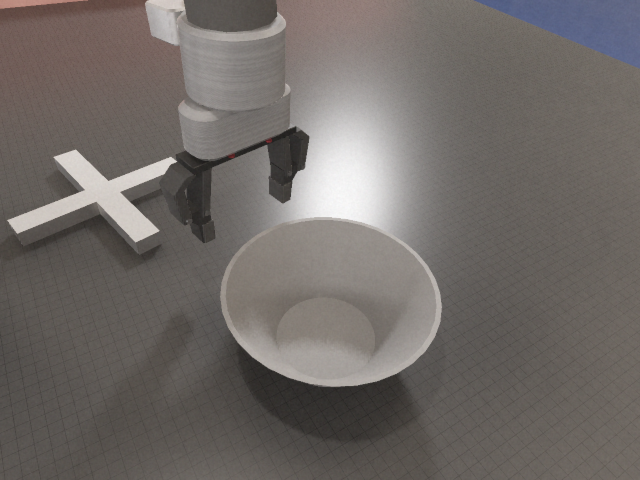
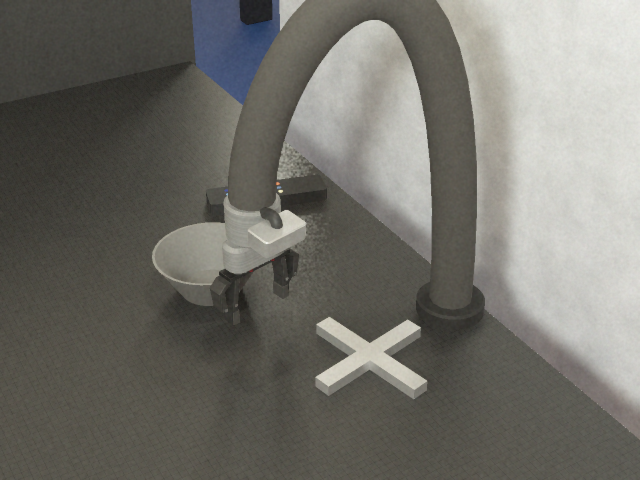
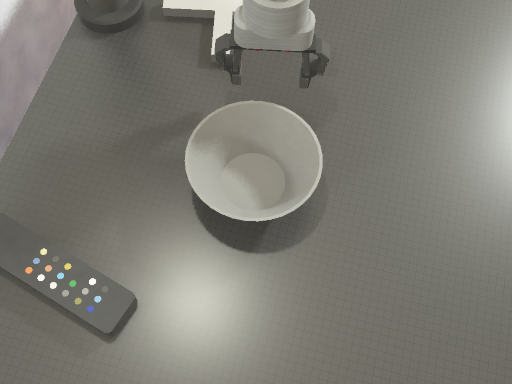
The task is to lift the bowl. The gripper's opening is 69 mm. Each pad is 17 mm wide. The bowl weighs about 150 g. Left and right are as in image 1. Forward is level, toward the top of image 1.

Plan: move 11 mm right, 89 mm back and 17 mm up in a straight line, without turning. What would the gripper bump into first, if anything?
The bowl
